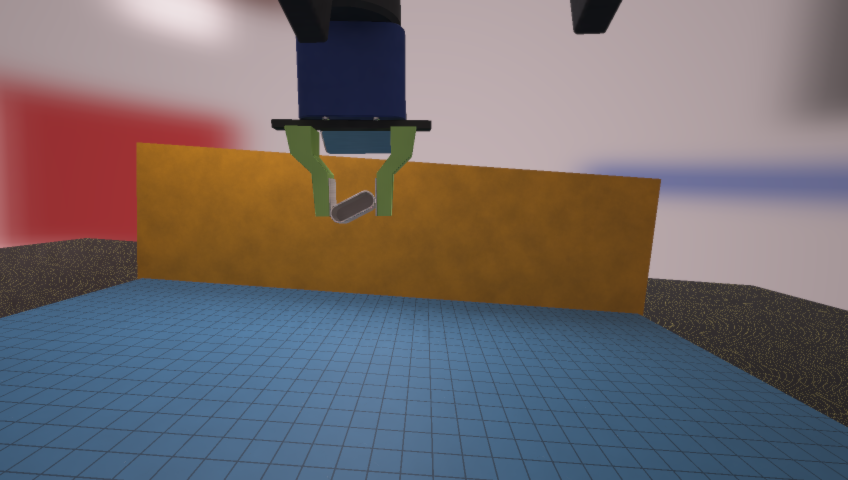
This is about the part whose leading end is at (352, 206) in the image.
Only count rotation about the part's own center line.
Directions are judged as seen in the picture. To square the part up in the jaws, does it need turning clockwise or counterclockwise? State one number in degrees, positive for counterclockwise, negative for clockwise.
-27
